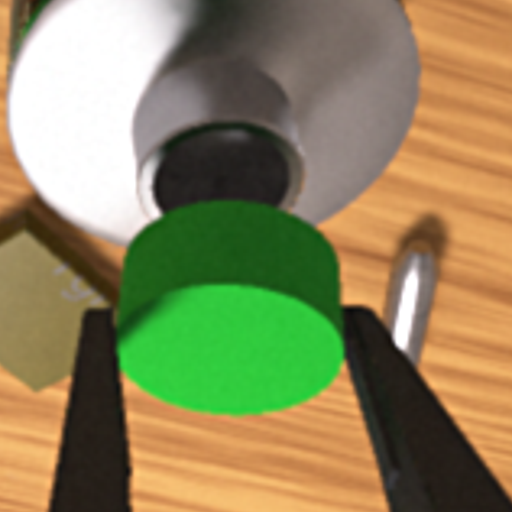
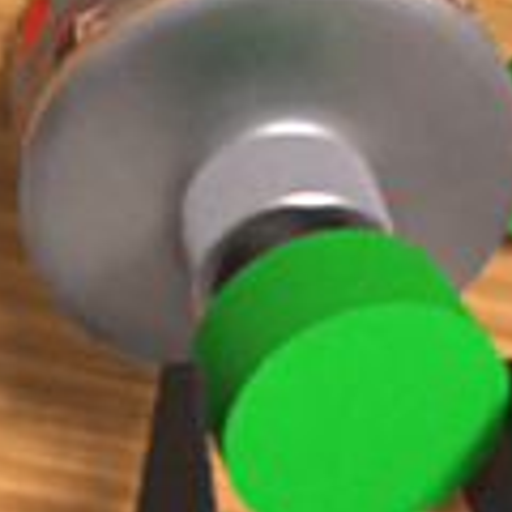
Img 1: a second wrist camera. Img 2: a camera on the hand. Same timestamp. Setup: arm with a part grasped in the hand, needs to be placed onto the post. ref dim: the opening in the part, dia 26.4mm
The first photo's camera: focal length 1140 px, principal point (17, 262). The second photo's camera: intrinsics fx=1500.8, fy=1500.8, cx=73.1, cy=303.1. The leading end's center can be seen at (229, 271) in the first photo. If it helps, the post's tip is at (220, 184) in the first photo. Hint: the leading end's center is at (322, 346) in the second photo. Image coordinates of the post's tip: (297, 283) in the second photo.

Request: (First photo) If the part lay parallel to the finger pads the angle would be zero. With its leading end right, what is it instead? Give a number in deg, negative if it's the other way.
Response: +9
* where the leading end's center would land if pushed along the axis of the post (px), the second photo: (298, 262)
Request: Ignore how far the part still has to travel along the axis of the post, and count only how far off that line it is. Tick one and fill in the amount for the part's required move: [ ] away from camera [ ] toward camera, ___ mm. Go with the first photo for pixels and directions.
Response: Toward camera, 3.3 mm
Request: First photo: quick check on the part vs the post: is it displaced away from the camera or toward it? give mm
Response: away from the camera, 3.3 mm
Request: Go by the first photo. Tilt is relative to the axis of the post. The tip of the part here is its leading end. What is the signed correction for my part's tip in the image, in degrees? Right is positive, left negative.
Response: -8°
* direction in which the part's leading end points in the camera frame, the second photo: [-0.18, -0.55, 0.82]
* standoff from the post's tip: 15.2 mm
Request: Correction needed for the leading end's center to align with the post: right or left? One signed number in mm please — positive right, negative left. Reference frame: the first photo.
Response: +0.5
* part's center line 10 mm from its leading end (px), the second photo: (352, 399)
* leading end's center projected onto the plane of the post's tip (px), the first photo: (219, 201)
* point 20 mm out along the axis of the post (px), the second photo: (329, 397)
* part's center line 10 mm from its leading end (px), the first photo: (227, 327)
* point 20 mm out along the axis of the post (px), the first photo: (234, 278)
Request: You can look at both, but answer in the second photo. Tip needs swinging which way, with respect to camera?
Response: Toward the camera.
